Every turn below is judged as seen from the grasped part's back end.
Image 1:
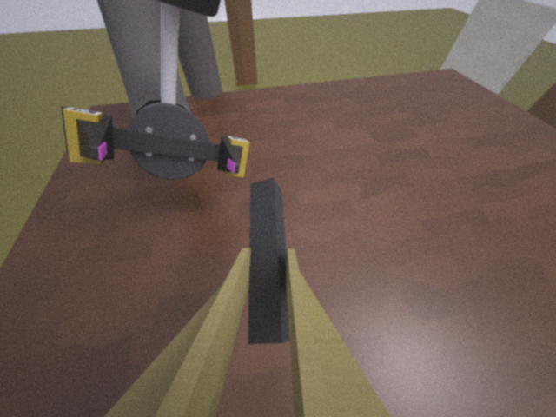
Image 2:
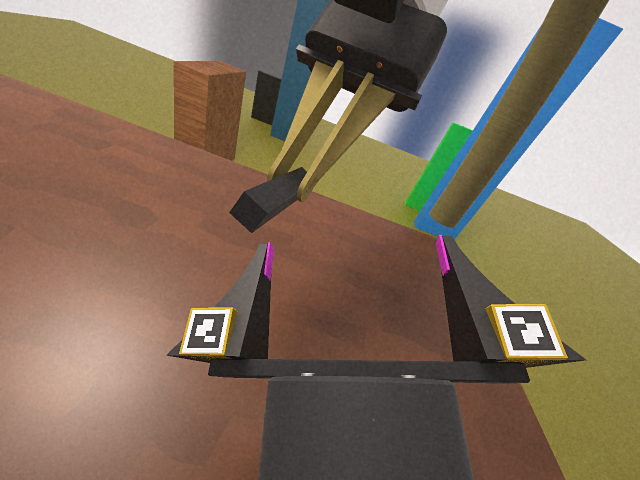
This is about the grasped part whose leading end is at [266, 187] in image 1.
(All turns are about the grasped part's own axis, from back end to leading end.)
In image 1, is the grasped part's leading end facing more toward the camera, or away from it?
Away
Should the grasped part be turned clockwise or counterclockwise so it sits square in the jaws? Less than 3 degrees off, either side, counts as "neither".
Clockwise
